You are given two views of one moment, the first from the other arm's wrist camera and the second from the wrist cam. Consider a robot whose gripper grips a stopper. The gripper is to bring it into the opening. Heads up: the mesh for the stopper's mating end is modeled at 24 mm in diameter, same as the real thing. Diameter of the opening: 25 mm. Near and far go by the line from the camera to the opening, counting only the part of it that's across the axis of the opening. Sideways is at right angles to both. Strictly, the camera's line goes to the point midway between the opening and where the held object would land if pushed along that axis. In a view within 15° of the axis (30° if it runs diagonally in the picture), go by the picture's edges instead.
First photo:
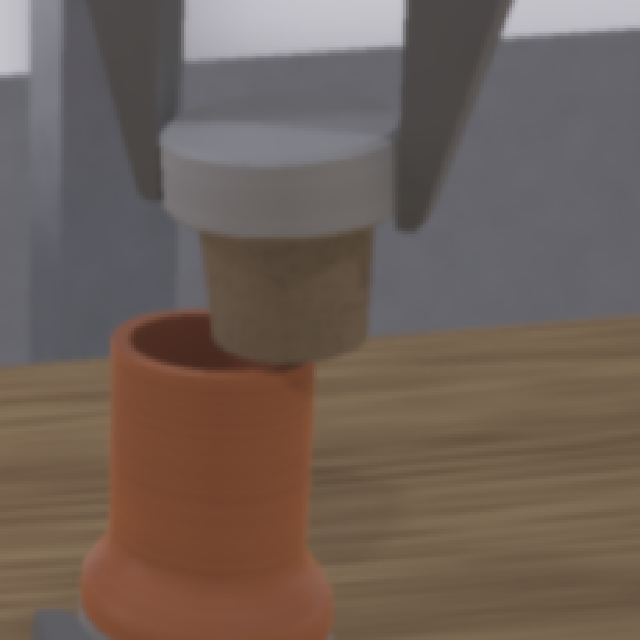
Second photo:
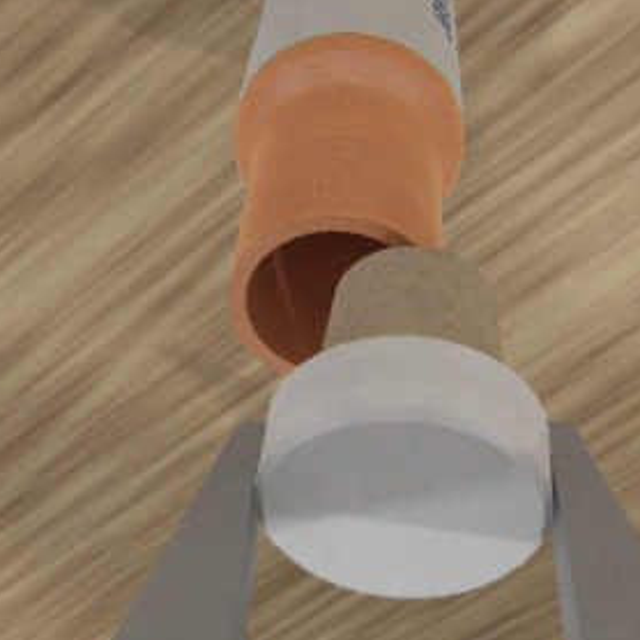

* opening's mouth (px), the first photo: (212, 341)
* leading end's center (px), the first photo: (288, 332)
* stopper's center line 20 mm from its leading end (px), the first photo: (284, 208)
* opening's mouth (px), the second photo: (336, 305)
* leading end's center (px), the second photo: (415, 307)
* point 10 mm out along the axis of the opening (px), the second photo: (332, 353)
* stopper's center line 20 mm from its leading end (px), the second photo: (408, 423)
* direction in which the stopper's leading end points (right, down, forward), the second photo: [0.05, -0.58, 0.82]
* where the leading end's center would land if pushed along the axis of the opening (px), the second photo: (415, 294)
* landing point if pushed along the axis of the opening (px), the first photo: (287, 350)

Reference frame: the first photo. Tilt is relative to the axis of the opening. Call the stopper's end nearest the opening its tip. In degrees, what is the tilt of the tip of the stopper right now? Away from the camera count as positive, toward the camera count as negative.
+4.0°

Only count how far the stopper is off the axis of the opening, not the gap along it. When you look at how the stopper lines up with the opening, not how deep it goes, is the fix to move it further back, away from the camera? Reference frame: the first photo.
Yes

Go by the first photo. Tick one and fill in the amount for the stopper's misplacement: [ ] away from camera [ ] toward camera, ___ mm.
Toward camera, 1.6 mm
